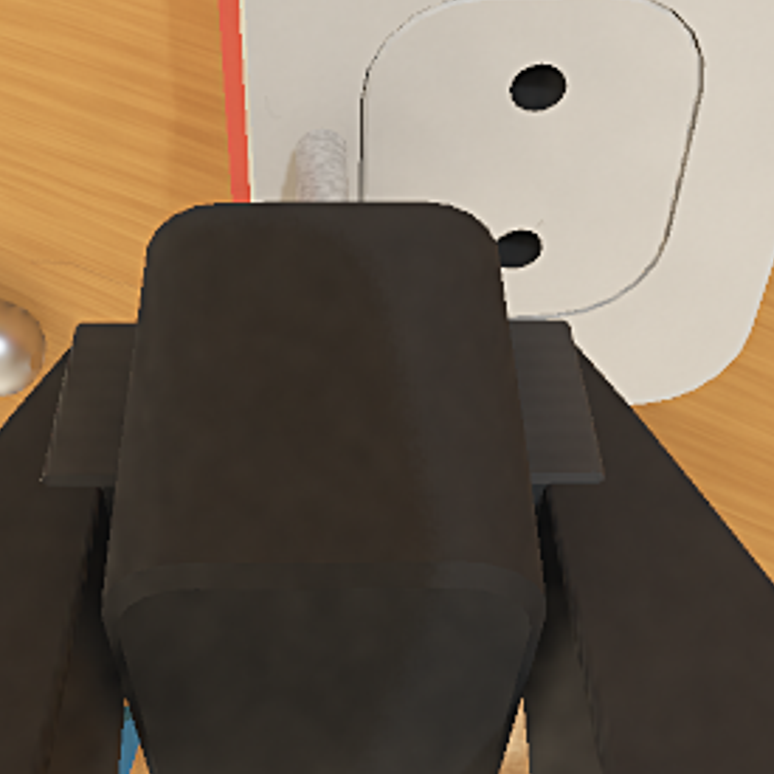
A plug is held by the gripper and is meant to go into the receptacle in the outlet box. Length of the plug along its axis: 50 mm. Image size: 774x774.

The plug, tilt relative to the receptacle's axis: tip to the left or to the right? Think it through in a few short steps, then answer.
Tip at (322, 228)
30 mm back along its center line: (323, 495)
If it were straight, that would be at (359, 491)
The difference has a component of 36.1 px to the left
At about 13.29 px/mm, that's 36.1 / 13.29 = 2.7 mm
Its rear end leans asin(2.7 / 30) = 5° that way, so its tip points to the right
Final answer: right

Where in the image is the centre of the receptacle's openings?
(527, 173)

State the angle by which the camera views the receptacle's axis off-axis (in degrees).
41°
